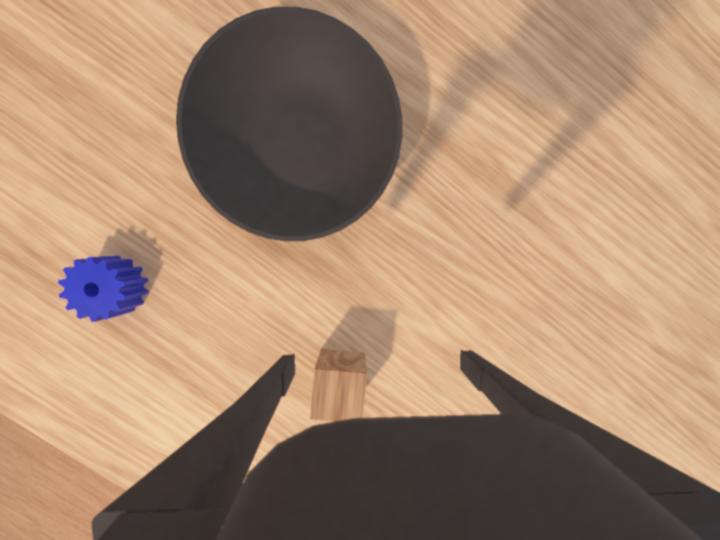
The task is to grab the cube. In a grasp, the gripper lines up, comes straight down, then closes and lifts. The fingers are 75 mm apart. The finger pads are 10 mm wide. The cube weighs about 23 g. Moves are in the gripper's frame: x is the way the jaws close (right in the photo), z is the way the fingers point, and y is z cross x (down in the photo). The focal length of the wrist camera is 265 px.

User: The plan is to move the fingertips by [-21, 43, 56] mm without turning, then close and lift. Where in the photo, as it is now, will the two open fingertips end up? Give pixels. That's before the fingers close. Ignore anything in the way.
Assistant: [285, 389] and [395, 386]

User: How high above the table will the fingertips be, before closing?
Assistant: 23 mm

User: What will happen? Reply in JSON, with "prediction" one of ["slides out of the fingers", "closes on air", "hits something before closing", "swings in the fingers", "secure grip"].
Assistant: {"prediction": "secure grip"}

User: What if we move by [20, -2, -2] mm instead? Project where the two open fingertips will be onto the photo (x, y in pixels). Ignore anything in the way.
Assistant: [340, 361] and [507, 357]

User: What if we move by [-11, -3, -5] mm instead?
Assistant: [266, 362] and [439, 358]
